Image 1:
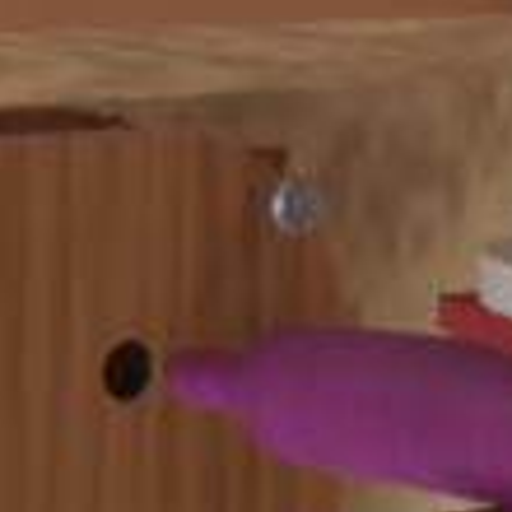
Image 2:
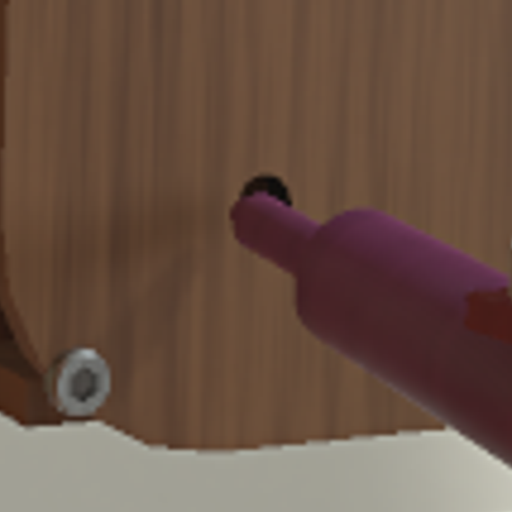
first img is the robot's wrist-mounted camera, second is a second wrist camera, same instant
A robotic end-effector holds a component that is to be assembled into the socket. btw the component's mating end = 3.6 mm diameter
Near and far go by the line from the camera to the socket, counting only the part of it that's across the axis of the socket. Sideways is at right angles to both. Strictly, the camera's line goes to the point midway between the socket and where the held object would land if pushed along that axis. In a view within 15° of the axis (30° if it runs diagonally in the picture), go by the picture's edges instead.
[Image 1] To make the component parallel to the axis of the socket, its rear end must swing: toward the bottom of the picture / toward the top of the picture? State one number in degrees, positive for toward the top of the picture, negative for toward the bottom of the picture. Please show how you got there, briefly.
Tip at (172, 371)
30 mm back along its center line: (485, 420)
If it were straight, that would be at (491, 489)
The difference has a component of 61.9 px toward the top of the picture
At about 18.16 px/mm, that's 61.9 / 18.16 = 3.4 mm
Its rear end leans asin(3.4 / 30) = 7° that way, so its tip points toward the bottom of the picture
Final answer: -7

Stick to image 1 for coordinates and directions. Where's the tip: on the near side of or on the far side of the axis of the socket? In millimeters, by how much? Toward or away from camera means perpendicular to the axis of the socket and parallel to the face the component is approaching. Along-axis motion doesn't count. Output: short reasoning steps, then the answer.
Image 1: tip at (172, 371), socket at (127, 370)
Image 2: tip at (241, 212), socket at (264, 205)
Let g be the gap along the axis, d the offset away from image 1's camera, and s the offset downward in image 1
s ≈ -1.0 mm
In image 1 it looks 2.8 mm out along the axis: 0.62 g + 0.78 d = 2.8
In image 2 it looks -1.3 mm out along the axis: 0.54 g - 0.84 d + 0.05 s = -1.3
Solving: g = 1.5 mm, d = 2.4 mm
Final answer: Far side, 2.4 mm

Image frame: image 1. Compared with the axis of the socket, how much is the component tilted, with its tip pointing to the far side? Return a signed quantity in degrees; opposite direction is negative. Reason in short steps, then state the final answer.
If it were straight, the component would be seen about 39° from end-on
It's seen about 36° from end-on
Its rear end leans 39 - 36 = 3° to the near side, so its tip points to the far side
Final answer: 3
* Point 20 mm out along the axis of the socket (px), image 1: (322, 444)
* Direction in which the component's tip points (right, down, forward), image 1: [-0.54, 0.14, 0.83]
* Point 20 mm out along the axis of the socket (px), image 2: (443, 265)
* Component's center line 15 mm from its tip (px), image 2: (373, 288)
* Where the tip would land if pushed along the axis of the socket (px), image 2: (229, 208)
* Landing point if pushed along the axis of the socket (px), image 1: (158, 366)
